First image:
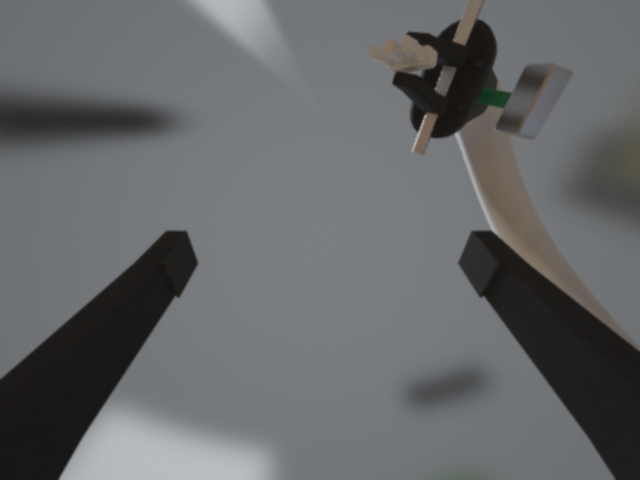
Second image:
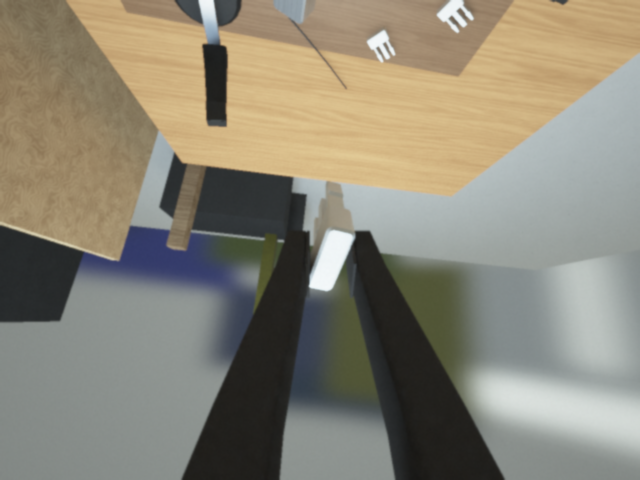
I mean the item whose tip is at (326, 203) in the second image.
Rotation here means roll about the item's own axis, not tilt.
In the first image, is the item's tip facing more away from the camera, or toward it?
Toward
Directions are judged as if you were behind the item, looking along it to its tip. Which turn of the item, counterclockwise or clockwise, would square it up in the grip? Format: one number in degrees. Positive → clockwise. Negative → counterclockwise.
-16
